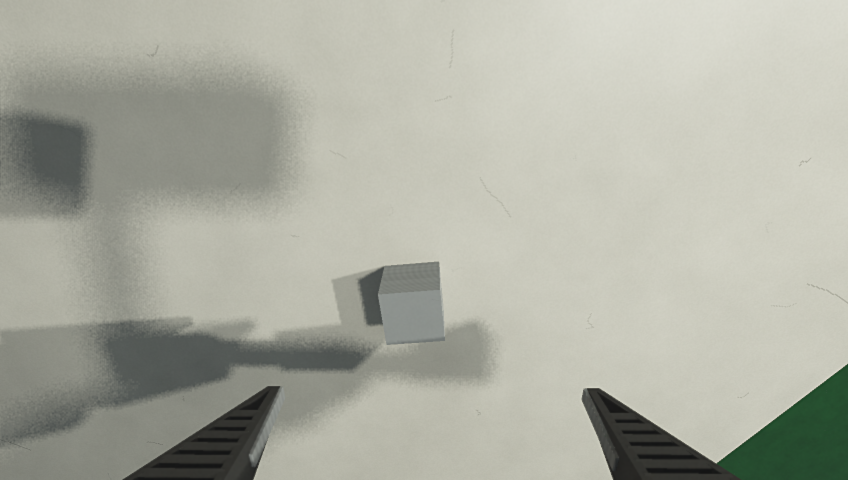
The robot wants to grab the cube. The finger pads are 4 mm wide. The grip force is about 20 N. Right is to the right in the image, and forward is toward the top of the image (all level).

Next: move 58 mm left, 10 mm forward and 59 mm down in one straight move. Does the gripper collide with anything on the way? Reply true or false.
true

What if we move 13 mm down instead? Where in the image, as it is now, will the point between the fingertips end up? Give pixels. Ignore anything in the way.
(432, 362)

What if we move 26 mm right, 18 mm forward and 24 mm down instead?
(512, 299)

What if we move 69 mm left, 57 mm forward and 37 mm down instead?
(220, 169)

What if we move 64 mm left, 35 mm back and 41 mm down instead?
(279, 381)

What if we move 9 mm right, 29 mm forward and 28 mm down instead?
(460, 260)

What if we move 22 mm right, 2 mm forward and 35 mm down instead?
(491, 318)

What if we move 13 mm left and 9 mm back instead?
(388, 414)
